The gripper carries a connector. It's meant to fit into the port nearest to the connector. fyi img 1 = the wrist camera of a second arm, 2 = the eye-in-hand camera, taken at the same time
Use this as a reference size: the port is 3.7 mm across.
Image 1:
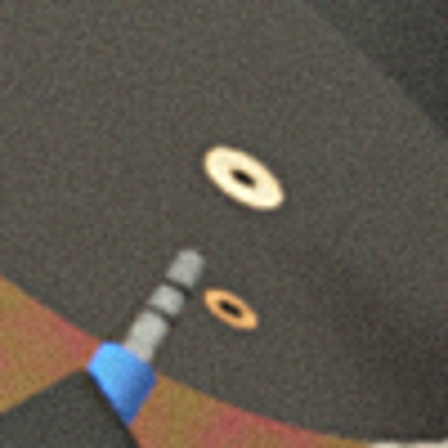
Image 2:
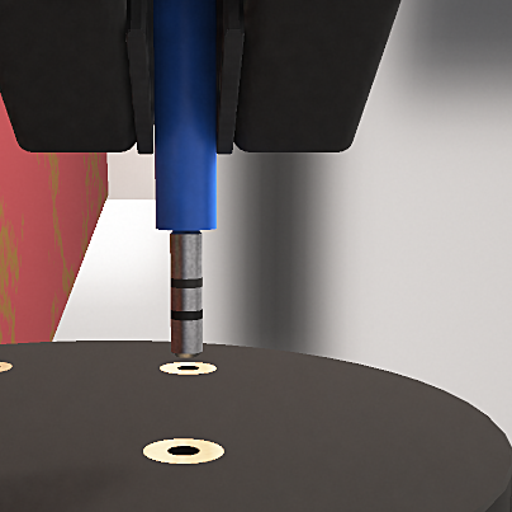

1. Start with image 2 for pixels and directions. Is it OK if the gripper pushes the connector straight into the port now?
Yes. It's lined up and straight, so guide it straight in.
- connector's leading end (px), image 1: (197, 256)
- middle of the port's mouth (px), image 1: (243, 178)
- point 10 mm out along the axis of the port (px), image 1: (198, 249)
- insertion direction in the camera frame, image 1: [0.49, -0.70, 0.52]
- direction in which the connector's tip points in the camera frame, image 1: [0.48, -0.71, 0.52]
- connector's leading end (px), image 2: (186, 355)
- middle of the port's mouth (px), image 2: (183, 451)
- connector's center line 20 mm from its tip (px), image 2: (185, 172)
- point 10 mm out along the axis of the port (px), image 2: (183, 364)
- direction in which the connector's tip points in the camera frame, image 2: [0.01, 0.99, 0.14]
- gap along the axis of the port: 11.0 mm
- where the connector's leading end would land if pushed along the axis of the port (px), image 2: (186, 452)
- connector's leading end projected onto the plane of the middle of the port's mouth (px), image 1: (246, 178)
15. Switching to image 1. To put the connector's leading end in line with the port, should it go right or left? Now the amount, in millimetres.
0.3 mm left
